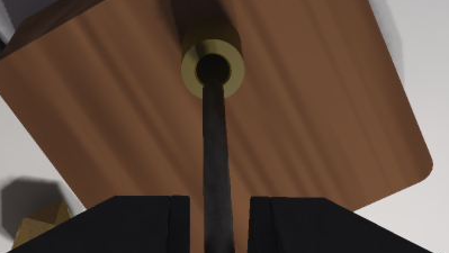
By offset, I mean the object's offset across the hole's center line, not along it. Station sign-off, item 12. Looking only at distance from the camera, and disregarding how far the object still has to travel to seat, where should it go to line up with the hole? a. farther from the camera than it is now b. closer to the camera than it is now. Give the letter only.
b
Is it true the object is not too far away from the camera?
No
